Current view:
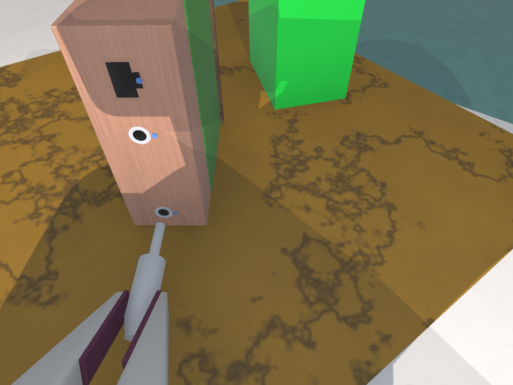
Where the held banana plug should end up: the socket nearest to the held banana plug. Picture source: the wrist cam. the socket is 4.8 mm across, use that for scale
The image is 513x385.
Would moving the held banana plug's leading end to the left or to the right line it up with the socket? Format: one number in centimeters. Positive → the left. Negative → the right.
0.00
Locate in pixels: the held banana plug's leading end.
(160, 223)
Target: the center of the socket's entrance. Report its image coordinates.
(163, 212)
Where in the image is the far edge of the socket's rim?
(162, 215)
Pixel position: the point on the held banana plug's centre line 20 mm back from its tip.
(151, 265)
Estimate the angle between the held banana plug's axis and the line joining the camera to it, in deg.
55
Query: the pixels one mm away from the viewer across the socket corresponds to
1.4
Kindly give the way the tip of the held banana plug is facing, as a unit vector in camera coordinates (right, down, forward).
[0.01, -0.74, 0.67]
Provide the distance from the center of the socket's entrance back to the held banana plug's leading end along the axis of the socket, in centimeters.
0.64
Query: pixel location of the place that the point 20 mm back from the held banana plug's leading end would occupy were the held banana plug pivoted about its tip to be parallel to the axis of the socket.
(151, 264)
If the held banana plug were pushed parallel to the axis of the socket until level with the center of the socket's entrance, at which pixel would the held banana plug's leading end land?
(163, 212)
